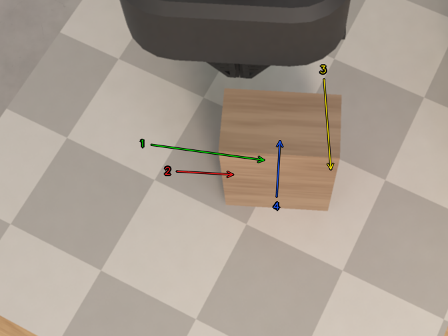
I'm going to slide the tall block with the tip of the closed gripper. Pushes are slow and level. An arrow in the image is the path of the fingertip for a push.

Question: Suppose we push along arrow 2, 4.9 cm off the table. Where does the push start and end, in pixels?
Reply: From (176, 171) to (232, 174)

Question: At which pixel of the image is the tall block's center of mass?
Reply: (279, 153)

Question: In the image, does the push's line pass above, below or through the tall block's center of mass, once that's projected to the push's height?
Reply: Below it

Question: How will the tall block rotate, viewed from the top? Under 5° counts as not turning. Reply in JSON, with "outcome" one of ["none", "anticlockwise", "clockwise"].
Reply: {"outcome": "anticlockwise"}
